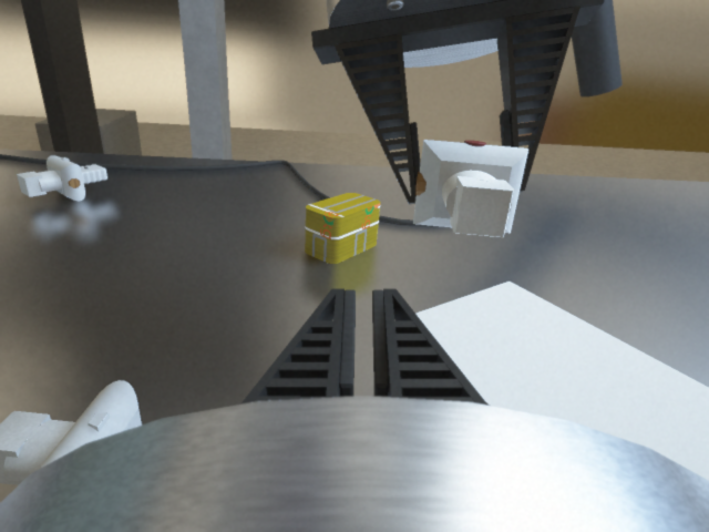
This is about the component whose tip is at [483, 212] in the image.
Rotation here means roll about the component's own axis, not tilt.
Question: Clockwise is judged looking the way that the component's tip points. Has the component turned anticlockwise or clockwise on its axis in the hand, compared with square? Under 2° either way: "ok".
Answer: Anticlockwise

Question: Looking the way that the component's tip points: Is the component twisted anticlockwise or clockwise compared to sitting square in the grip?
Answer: Anticlockwise

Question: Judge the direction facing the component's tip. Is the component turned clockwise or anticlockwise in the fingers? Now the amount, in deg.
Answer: Clockwise, 12°

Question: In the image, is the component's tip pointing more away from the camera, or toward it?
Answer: Toward
